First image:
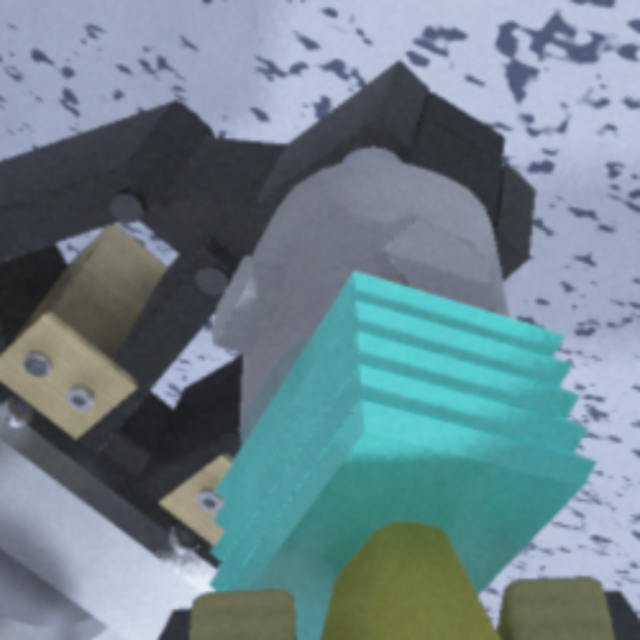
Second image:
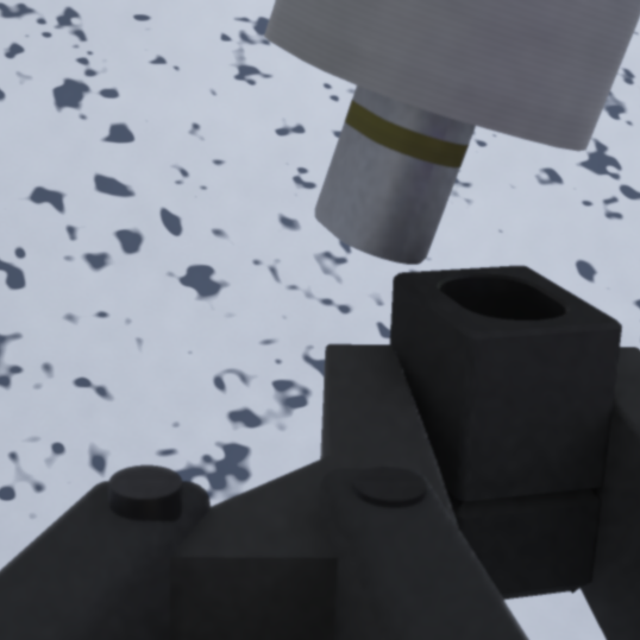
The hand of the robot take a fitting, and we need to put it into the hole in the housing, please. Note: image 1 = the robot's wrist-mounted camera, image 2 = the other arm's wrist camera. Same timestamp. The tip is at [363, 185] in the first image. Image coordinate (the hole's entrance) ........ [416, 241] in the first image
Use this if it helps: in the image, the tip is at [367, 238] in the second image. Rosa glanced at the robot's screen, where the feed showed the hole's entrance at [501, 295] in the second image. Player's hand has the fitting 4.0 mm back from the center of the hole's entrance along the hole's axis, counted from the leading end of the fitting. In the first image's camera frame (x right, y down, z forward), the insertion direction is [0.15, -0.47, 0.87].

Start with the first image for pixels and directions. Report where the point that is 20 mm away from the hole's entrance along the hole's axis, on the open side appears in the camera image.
[392, 336]
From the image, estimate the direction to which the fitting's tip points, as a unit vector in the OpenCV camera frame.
[-0.06, -0.64, 0.77]
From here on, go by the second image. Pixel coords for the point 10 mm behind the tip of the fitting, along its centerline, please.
[408, 122]
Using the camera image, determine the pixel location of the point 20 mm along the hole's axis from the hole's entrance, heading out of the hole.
[522, 45]
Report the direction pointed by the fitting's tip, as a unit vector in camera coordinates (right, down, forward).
[-0.30, 0.91, 0.30]
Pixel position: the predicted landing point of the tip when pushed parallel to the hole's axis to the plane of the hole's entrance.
[365, 284]
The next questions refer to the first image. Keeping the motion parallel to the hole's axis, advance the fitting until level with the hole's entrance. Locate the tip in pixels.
[369, 169]
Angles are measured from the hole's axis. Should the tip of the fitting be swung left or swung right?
It should be swung right.
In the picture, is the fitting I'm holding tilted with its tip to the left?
Yes
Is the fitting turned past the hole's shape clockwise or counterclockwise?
counterclockwise
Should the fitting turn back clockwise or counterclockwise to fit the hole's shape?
clockwise
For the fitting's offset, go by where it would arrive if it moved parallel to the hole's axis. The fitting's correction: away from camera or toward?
Away from the camera.
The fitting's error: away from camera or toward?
Toward the camera.
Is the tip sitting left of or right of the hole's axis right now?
left
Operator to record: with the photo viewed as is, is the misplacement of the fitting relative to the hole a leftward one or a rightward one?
Leftward
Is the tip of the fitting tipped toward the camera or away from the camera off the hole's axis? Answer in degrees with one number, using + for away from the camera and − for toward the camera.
-8.4
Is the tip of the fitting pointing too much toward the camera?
Yes
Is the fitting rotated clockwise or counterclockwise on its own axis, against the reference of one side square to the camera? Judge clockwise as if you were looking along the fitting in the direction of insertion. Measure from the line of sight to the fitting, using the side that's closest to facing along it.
clockwise
